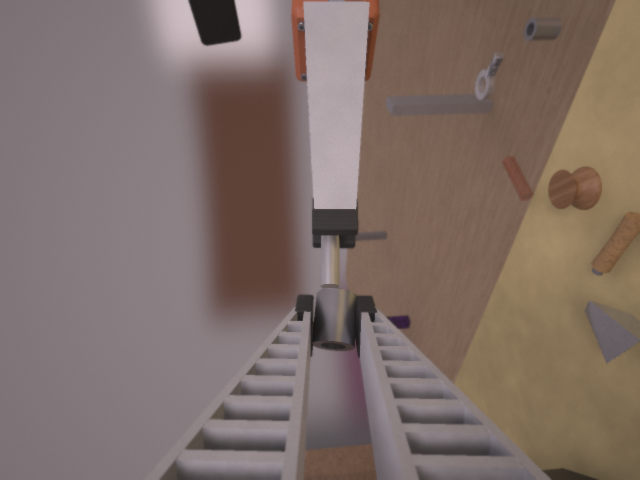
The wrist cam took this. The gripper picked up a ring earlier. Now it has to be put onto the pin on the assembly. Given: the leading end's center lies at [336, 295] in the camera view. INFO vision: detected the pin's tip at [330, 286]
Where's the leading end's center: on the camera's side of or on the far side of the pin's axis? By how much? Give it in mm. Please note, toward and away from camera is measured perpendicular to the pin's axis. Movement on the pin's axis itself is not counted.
camera's side, 0.2 mm
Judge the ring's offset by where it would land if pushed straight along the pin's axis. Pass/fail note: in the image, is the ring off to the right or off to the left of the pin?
Off to the right
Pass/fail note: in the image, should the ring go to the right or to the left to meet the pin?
To the left
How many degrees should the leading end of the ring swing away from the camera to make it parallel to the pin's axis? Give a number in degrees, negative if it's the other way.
-5
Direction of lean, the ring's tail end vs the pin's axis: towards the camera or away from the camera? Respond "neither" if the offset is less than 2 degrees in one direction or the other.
towards
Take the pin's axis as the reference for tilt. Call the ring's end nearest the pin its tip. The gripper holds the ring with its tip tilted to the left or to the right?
The tip is tilted to the right.
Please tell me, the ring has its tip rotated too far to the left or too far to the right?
Too far to the right.
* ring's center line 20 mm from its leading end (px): [333, 343]
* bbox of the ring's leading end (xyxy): [316, 287, 357, 301]
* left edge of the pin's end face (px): [320, 286]
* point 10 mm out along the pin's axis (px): [329, 309]
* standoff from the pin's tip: 3.7 mm
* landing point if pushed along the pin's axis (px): [336, 286]
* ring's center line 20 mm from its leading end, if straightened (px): [337, 344]
